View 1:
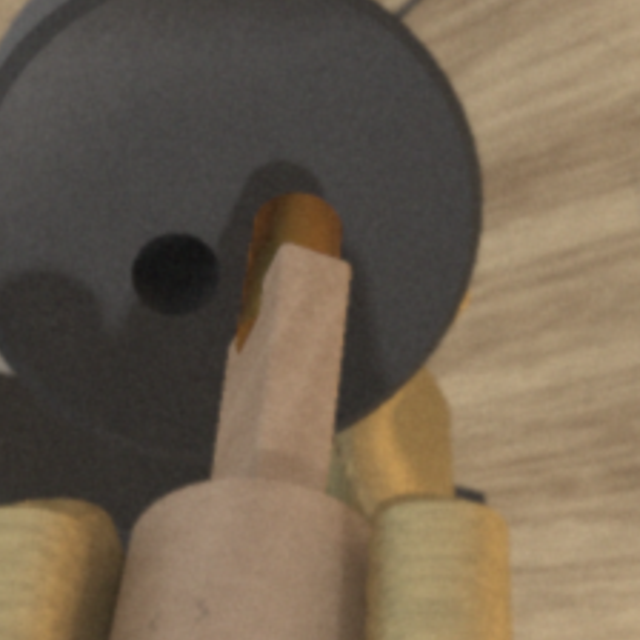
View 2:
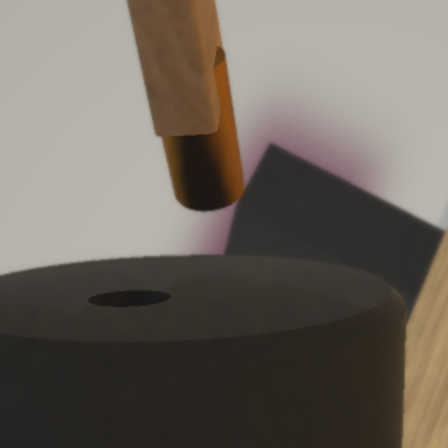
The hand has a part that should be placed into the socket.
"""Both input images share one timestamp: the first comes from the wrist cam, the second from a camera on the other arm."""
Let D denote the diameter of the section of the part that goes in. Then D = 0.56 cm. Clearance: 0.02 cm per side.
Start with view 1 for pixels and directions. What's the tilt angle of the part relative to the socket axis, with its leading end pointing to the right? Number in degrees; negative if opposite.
21

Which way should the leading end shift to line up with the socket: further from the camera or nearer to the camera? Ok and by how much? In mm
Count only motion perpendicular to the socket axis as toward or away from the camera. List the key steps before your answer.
View 1: leading end at (298, 225), socket at (176, 274)
View 2: leading end at (210, 192), socket at (129, 298)
Let g be the gap along the axis, d the offset away from view 1's camera, and s the offset to the right in view 1
s ≈ 8.6 mm
In view 1 it looks -1.1 mm out along the axis: 0.29 g + 0.95 d - 0.15 s = -1.1
In view 2 it looks 8.1 mm out along the axis: 0.98 g - 0.18 d + 0.09 s = 8.1
Solving: g = 7.1 mm, d = -2.0 mm
So: Further, 2.0 mm

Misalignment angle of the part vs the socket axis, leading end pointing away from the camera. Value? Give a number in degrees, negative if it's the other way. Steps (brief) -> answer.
Leading end at (298, 225)
20 mm back along its center line: (268, 470)
If it were straight, that would be at (360, 323)
The difference has a component of 117.5 px further from the camera
At about 17.73 px/mm, that's 117.5 / 17.73 = 6.6 mm
Its tail end leans asin(6.6 / 20) = 19° that way, so its leading end points nearer to the camera
So: -19

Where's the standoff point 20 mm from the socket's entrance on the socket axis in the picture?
(203, 377)

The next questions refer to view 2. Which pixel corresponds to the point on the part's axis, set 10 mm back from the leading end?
(187, 70)

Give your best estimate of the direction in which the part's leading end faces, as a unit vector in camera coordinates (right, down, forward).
[0.06, 0.69, 0.72]

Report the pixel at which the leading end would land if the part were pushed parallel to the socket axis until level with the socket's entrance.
(213, 280)

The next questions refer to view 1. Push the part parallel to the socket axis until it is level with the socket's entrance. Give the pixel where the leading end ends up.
(282, 199)
